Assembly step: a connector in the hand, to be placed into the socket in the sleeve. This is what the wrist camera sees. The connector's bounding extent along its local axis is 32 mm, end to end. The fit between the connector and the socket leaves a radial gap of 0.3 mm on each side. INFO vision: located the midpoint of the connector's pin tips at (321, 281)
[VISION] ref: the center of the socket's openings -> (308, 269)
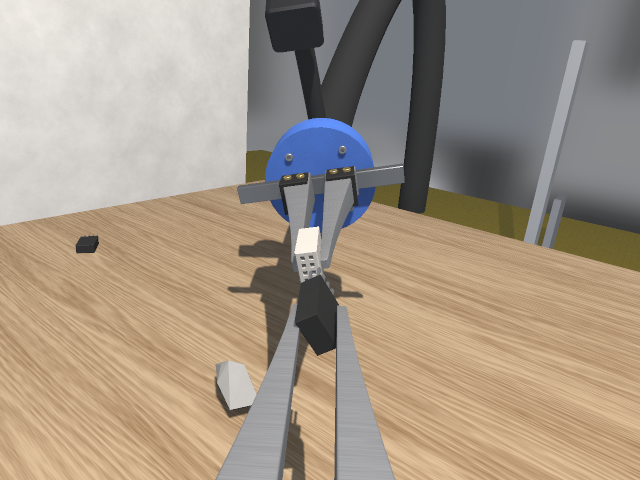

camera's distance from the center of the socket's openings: 18.0 cm
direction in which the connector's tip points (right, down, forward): [0.04, -0.42, 0.90]
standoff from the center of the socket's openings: 12 mm
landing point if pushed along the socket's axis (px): (322, 265)
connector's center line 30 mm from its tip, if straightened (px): (318, 330)

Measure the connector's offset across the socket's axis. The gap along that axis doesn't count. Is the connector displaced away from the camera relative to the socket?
No

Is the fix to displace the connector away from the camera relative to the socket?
Yes

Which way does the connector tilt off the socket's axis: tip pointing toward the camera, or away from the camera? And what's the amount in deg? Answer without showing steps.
0°

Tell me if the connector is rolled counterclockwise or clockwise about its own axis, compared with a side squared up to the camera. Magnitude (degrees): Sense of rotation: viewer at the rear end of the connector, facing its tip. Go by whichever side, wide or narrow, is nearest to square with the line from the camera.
counterclockwise, 32°

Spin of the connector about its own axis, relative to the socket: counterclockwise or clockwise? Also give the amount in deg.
counterclockwise, 19°

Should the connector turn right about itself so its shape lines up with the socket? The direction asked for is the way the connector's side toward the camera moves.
yes

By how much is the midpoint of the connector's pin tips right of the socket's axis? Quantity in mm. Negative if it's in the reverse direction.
6

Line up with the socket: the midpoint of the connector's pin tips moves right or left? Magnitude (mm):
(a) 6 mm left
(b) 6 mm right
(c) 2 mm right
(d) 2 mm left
a

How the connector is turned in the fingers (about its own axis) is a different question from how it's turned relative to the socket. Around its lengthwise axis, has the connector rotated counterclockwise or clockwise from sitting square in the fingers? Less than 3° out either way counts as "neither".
counterclockwise
